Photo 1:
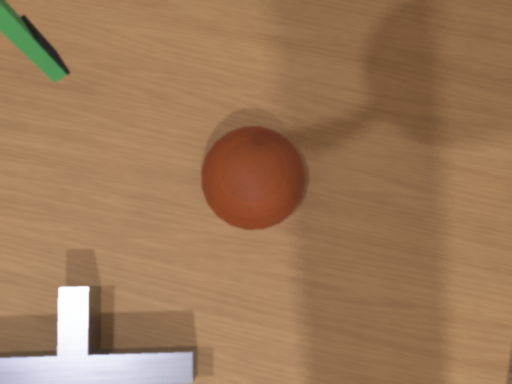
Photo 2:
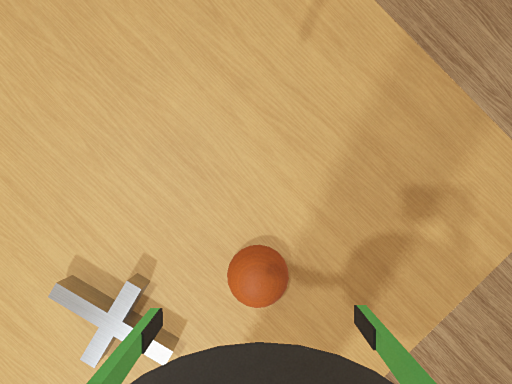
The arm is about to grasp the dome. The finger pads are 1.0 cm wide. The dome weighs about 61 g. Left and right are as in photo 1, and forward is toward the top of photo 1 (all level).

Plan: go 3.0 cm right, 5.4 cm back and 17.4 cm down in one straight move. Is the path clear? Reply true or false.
true
